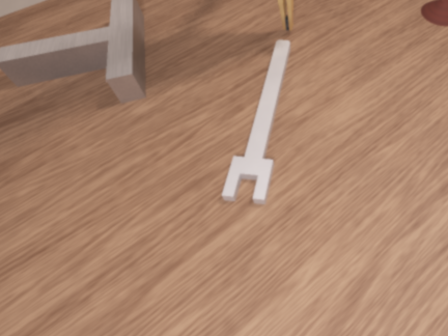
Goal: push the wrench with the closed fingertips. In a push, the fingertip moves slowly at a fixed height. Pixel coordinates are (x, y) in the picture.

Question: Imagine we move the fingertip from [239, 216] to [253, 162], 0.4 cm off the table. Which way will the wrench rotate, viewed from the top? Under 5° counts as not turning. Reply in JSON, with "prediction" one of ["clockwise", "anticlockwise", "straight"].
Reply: {"prediction": "straight"}
